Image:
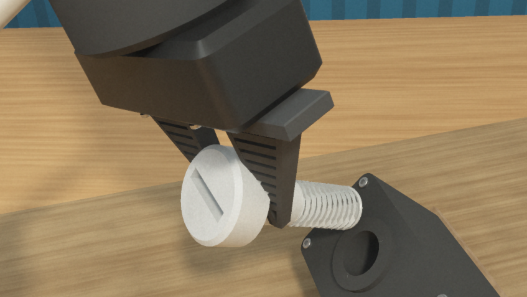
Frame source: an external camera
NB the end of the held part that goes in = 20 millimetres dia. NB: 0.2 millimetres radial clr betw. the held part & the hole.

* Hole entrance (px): (360, 252)
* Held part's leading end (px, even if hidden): (346, 208)
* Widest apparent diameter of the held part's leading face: 40 px
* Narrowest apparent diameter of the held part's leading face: 30 px
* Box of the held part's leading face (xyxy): [331, 187, 362, 228]
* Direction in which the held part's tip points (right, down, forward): [0.77, 0.14, 0.62]
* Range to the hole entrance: 27.0 cm
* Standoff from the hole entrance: 5 mm
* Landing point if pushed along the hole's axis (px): (353, 212)
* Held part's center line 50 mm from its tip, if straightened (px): (262, 159)

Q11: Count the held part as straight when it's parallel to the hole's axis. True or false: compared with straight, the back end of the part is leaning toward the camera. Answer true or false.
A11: true

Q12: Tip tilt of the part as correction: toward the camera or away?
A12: As correction, the tip should be tilted 12° toward the camera.

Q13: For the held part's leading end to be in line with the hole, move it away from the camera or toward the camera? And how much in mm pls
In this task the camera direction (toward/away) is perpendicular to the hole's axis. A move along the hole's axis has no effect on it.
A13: Toward, 17 mm
